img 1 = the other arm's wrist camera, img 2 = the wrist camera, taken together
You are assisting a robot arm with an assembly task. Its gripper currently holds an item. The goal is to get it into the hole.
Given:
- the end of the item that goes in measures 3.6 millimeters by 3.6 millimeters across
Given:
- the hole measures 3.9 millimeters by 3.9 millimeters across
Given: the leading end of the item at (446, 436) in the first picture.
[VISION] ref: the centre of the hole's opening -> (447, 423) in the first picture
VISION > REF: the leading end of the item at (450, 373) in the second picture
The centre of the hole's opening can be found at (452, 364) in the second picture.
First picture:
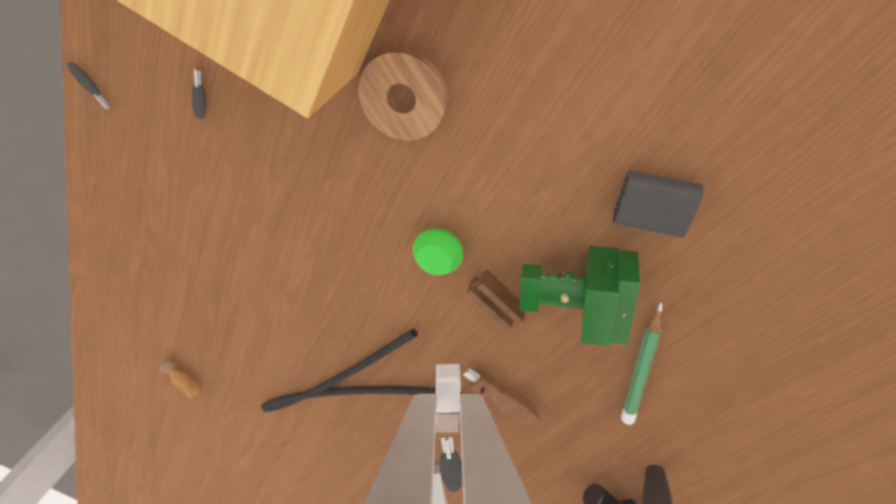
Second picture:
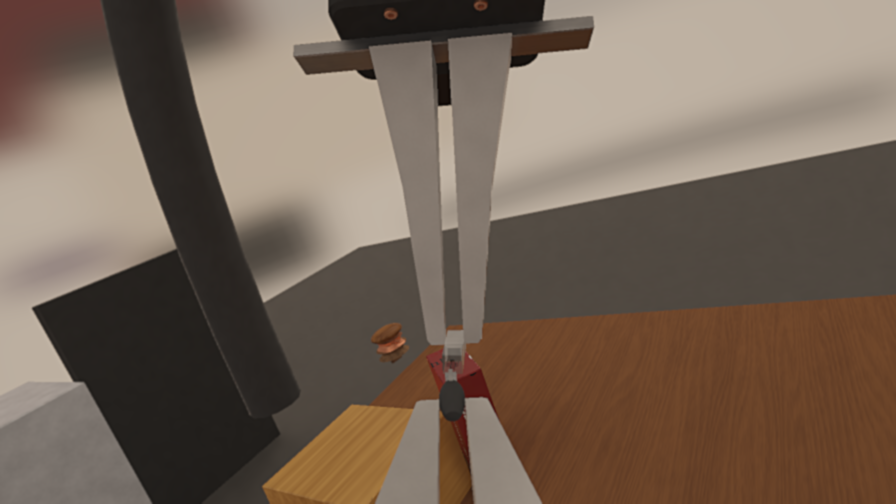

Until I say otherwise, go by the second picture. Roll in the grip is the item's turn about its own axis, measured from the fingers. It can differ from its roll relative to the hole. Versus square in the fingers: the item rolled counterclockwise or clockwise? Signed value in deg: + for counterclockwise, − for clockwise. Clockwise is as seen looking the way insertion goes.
3

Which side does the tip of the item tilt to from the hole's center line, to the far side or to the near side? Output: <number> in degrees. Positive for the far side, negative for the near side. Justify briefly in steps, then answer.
Tip at (450, 373)
20 mm back along its center line: (452, 402)
If it were straight, that would be at (445, 405)
The difference has a component of 3.9 px to the near side
At about 3.11 px/mm, that's 3.9 / 3.11 = 1.3 mm
Its rear end leans asin(1.3 / 20) = 4° that way, so its tip points to the far side
Final answer: 4
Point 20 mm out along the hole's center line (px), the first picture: (446, 460)
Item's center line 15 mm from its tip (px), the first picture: (450, 464)
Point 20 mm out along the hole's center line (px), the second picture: (447, 393)
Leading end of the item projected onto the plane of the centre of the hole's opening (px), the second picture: (452, 364)
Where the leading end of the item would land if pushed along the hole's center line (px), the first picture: (447, 423)
